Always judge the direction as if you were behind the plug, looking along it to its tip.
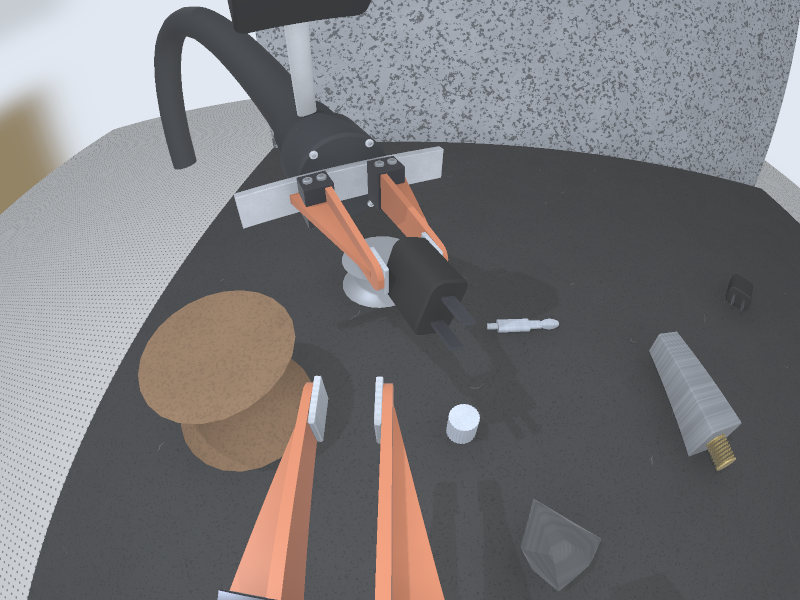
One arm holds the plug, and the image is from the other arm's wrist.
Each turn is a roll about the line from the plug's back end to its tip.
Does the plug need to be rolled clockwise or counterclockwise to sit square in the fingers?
Clockwise

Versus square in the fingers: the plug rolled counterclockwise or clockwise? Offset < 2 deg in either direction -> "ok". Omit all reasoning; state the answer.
Counterclockwise
